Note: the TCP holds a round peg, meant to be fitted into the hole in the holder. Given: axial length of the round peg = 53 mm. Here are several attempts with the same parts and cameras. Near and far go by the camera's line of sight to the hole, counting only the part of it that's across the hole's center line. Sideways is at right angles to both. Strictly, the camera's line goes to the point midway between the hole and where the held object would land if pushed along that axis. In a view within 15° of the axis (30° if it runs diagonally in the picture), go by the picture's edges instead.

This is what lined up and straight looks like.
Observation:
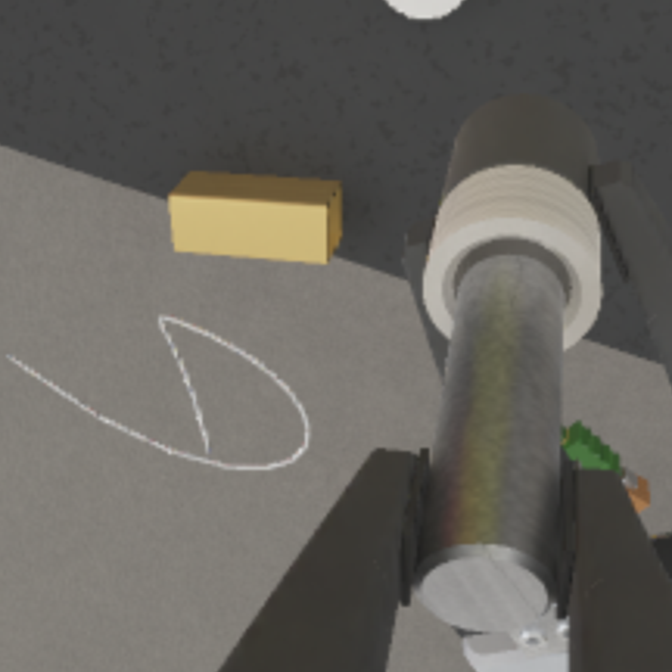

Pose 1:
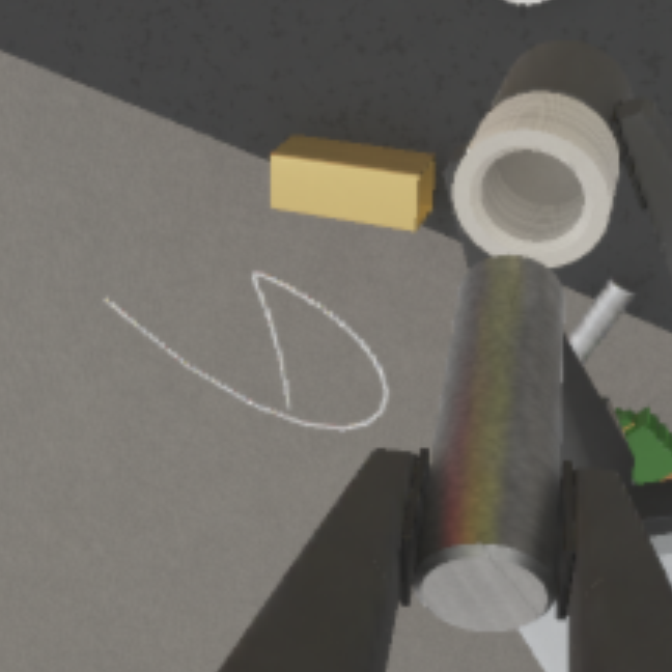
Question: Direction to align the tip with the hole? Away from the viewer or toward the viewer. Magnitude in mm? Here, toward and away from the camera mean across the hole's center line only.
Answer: Toward, 1.7 mm
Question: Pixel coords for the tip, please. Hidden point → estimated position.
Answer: (511,294)
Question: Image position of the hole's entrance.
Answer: (530,201)
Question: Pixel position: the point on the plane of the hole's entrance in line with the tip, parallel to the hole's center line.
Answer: (539,214)
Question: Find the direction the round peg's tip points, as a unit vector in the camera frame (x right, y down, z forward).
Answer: [0.00, -0.63, 0.78]
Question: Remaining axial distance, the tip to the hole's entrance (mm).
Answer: 22.7 mm

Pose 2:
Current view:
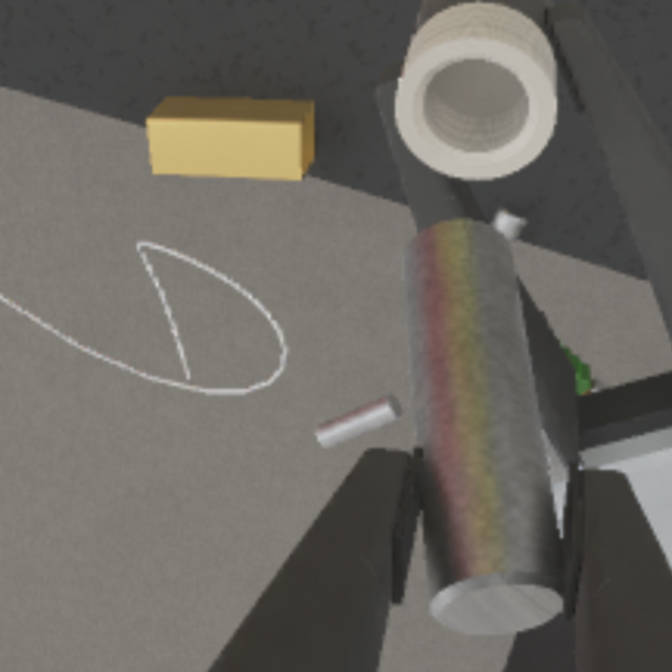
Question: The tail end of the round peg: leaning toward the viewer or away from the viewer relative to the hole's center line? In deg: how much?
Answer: Away, 8 deg
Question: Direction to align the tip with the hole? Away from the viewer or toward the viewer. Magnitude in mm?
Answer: Toward, 6.3 mm
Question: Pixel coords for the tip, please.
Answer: (457,254)
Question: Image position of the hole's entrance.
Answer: (475,111)
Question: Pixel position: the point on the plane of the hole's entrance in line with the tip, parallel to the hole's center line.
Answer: (469,145)
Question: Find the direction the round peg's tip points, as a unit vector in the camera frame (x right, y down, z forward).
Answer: [-0.17, -0.77, 0.61]
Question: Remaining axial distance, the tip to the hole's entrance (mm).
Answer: 29.7 mm

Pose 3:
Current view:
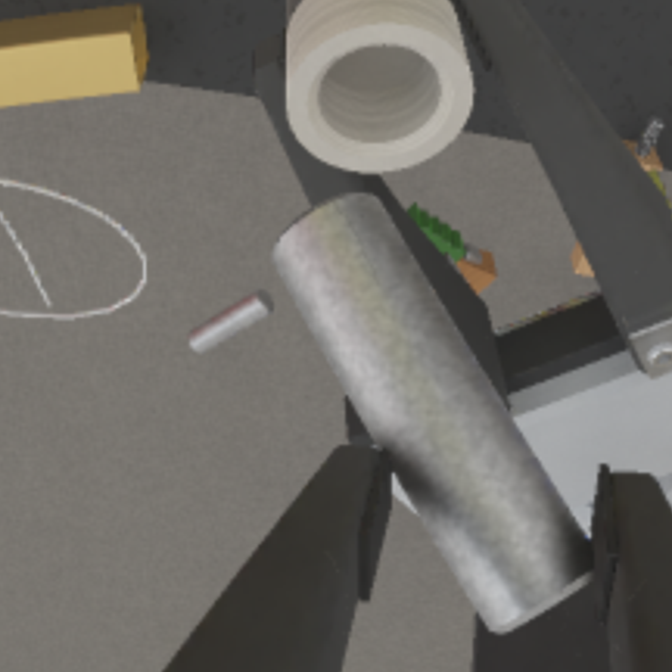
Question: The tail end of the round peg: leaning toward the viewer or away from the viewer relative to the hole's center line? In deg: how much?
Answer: Away, 22 deg
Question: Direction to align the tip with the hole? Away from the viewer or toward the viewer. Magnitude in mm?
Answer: Toward, 2.4 mm
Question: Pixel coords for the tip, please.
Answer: (323,225)
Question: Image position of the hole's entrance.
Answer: (380,102)
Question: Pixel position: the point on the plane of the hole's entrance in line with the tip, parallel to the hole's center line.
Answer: (316,123)
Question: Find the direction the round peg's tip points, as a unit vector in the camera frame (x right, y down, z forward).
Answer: [-0.53, -0.83, 0.15]
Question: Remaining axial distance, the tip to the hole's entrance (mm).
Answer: 20.0 mm

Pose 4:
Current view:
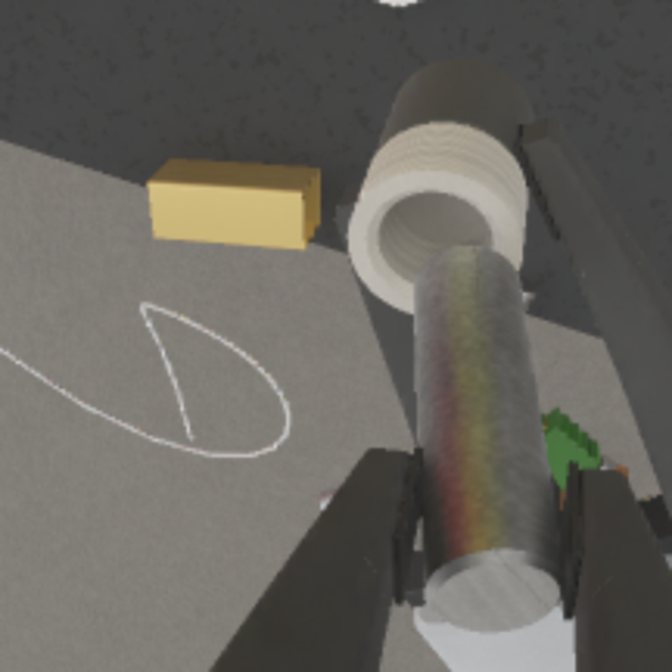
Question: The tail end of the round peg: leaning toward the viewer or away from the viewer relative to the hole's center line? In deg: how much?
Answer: Away, 1 deg
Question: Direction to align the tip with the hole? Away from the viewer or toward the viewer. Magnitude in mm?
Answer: Toward, 1.6 mm
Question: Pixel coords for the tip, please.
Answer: (466,284)
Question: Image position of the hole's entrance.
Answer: (434,247)
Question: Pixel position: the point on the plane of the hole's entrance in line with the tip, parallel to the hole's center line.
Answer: (470,263)
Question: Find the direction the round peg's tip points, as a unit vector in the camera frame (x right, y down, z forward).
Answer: [-0.14, -0.67, 0.73]
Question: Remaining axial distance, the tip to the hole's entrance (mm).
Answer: 5.2 mm

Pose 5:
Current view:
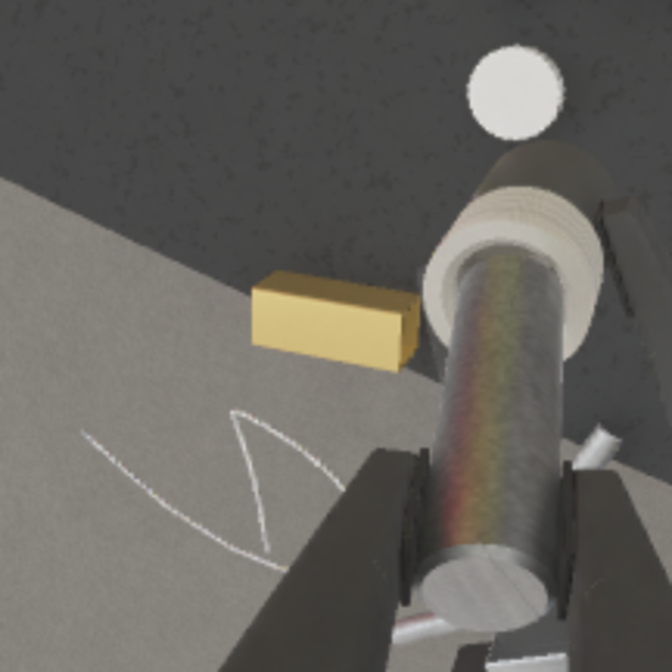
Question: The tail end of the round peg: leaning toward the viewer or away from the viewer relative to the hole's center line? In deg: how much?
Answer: Away, 7 deg
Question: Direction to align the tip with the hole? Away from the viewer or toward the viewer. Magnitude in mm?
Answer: Away, 3.6 mm
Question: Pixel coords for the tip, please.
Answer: (511,294)
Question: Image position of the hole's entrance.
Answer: (506,301)
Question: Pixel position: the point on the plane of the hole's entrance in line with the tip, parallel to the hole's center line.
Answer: (517,282)
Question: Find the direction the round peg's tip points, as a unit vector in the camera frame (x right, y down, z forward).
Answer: [0.00, -0.63, 0.78]
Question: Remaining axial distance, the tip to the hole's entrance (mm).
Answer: 4.1 mm

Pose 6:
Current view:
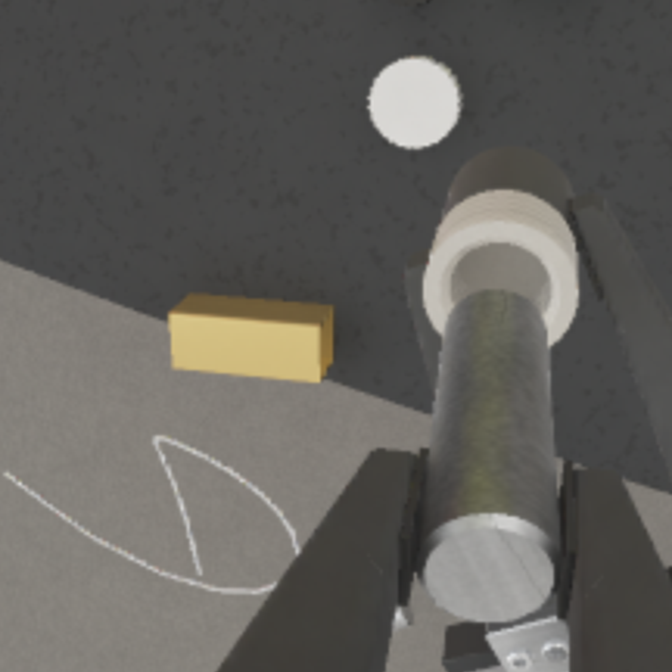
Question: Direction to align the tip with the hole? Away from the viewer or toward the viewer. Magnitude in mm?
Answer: Away, 2.7 mm
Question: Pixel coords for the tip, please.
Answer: (495,332)
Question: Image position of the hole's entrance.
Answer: (500,293)
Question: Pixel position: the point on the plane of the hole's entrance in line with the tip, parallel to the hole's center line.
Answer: (502,279)
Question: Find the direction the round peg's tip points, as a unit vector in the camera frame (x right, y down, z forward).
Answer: [-0.06, -0.48, 0.87]
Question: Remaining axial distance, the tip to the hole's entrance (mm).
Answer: 18.6 mm

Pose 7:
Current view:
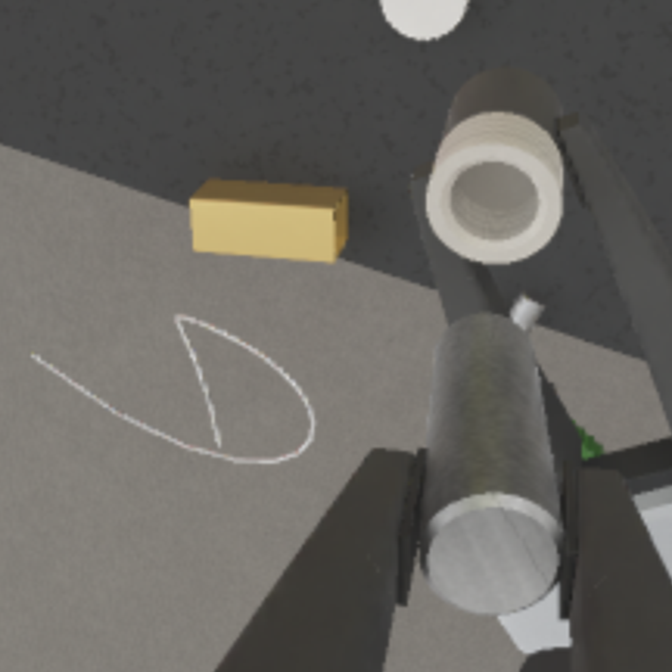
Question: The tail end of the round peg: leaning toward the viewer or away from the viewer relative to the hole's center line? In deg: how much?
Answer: Toward, 15 deg
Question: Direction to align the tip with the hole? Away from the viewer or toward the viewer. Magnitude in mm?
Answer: Away, 0.4 mm
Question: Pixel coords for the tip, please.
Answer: (484,358)
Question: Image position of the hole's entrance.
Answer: (493,205)
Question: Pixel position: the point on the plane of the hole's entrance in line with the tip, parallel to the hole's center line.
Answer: (504,205)
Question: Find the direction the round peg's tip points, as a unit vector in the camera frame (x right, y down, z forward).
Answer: [-0.11, -0.38, 0.92]
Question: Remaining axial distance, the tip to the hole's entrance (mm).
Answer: 47.4 mm
